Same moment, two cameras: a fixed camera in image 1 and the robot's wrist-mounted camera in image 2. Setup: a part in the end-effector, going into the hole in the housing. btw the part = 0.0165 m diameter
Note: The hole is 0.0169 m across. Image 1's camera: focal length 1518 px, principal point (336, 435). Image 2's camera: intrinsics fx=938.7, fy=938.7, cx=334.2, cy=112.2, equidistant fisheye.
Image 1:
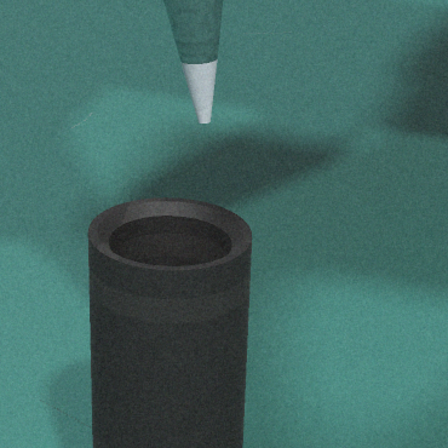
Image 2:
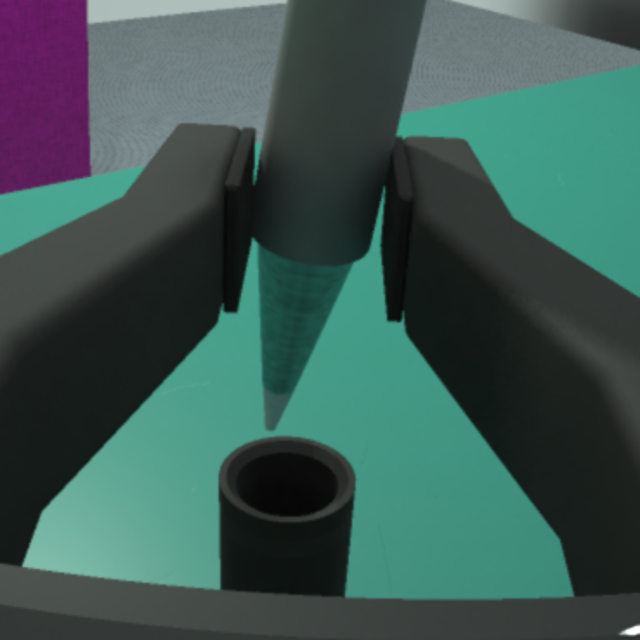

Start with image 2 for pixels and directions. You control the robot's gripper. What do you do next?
Swing the part's top 7° to the left and 3° further from the camera, pivoting on its bottom. Shift the part 3 mm to the right and 6 mm further from the camera. Then push it straight in.
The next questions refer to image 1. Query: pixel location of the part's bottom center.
(204, 121)
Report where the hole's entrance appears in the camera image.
(170, 232)
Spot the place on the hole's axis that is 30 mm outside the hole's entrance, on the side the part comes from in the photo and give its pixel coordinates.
(173, 18)
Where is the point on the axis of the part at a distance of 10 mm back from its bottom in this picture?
(197, 47)
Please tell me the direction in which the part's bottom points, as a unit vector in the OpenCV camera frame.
[0.04, 0.87, 0.48]
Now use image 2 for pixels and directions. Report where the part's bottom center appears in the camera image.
(270, 427)
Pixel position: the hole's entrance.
(287, 476)
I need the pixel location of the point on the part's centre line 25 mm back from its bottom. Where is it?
(298, 290)
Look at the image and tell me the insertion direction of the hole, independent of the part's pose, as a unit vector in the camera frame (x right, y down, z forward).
[-0.06, 0.95, 0.30]
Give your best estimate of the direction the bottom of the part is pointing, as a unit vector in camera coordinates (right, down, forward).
[-0.19, 0.92, 0.35]
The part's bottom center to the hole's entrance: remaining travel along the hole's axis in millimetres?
14 mm
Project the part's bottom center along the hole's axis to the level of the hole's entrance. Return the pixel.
(268, 498)
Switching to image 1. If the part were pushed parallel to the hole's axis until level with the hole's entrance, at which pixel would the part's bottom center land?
(202, 218)
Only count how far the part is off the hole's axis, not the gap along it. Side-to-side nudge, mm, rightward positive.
-4 mm
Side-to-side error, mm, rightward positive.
4 mm
